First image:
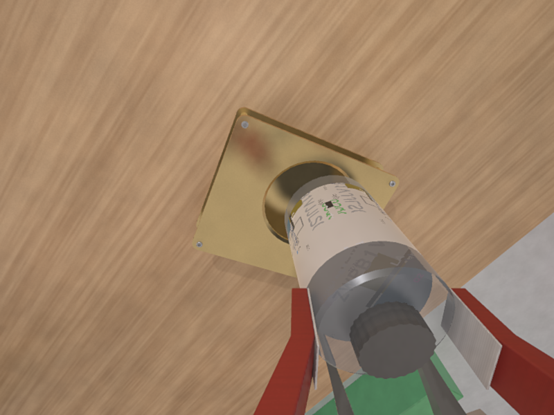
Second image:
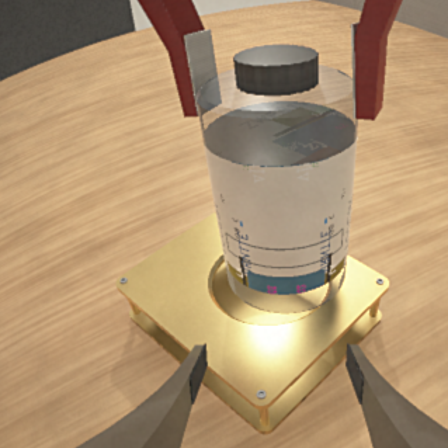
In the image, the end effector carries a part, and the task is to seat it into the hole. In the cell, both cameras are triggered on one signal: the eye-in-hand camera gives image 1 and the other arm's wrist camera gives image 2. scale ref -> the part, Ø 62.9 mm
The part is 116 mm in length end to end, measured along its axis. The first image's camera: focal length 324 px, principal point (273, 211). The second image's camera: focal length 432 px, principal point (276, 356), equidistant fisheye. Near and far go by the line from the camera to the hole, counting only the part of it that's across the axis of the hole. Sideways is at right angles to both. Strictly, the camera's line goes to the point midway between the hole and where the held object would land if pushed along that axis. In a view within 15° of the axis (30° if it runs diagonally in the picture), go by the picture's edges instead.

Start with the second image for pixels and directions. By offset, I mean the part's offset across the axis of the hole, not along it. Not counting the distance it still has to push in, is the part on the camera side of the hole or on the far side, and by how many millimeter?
On the camera side, 7 mm.
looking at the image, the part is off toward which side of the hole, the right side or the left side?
the right side
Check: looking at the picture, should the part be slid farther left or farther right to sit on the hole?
Farther left
